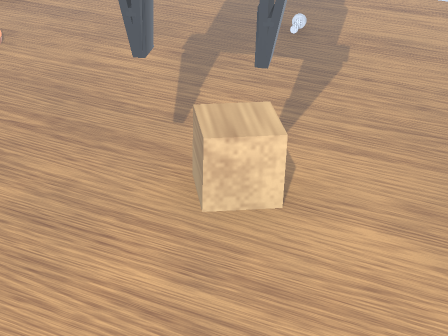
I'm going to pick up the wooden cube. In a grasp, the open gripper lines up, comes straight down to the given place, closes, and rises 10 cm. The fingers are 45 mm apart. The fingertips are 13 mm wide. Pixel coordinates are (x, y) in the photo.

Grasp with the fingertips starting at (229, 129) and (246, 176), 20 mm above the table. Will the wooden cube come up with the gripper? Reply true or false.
true
